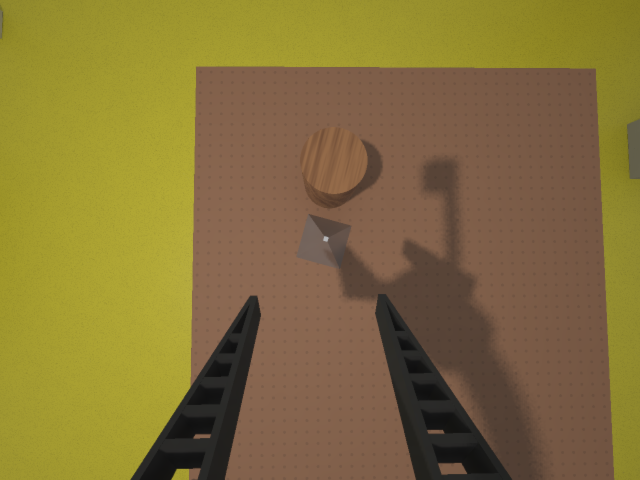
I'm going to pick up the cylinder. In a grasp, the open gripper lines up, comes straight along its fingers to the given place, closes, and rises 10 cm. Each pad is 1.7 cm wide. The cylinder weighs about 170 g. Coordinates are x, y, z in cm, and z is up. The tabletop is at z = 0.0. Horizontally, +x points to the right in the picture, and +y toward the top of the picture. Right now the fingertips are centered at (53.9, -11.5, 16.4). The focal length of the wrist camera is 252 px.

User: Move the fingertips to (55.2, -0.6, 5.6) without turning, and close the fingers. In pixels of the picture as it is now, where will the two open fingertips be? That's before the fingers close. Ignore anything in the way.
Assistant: (295, 180) and (364, 179)

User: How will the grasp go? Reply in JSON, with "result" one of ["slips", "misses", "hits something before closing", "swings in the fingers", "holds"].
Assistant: {"result": "holds"}
